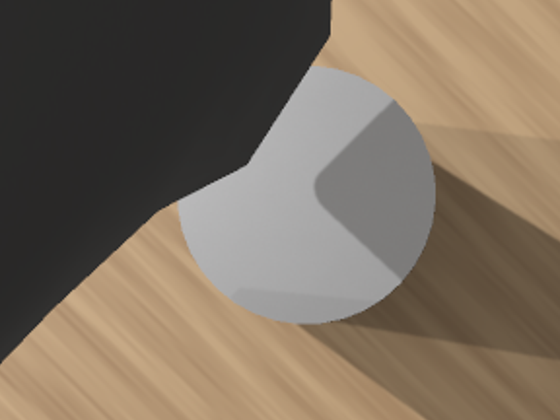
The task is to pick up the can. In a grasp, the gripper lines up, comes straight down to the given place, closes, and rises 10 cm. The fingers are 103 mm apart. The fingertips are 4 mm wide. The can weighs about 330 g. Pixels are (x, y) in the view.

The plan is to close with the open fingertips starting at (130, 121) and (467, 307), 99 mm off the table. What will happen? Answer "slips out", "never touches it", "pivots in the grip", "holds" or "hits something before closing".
holds
